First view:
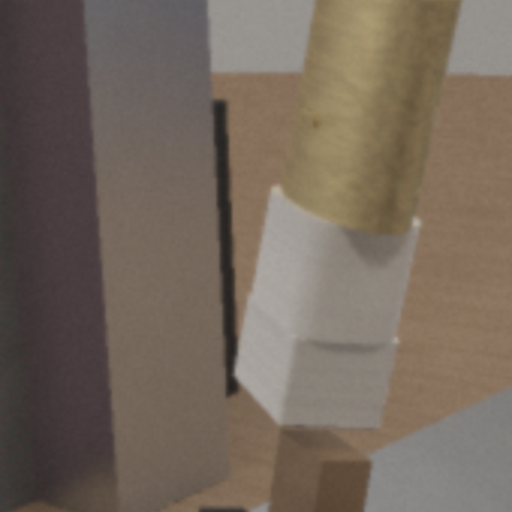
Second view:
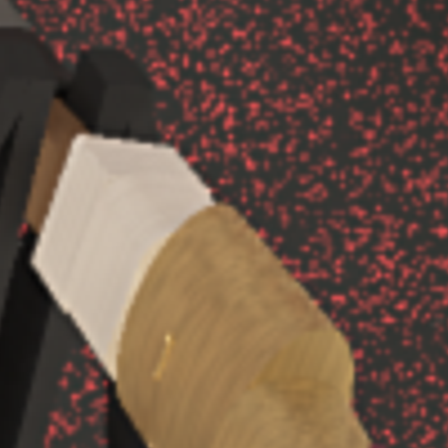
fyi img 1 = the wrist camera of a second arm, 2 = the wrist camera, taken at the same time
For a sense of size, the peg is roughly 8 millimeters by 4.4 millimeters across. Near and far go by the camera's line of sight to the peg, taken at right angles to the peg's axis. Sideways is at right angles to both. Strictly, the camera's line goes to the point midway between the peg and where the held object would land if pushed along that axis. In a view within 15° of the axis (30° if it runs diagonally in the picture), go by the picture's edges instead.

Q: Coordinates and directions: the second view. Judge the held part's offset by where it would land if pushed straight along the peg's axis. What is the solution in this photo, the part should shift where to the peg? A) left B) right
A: B
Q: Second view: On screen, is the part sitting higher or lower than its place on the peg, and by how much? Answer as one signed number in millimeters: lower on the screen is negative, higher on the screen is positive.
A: +2.8 mm
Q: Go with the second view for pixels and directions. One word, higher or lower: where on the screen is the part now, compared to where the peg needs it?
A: higher
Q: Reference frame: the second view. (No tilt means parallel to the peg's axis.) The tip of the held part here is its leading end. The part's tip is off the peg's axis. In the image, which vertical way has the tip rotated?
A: Up
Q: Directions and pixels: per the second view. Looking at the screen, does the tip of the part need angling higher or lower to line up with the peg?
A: Lower
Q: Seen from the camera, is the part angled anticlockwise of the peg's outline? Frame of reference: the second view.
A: No
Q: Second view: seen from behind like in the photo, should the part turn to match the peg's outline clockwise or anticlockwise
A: anticlockwise
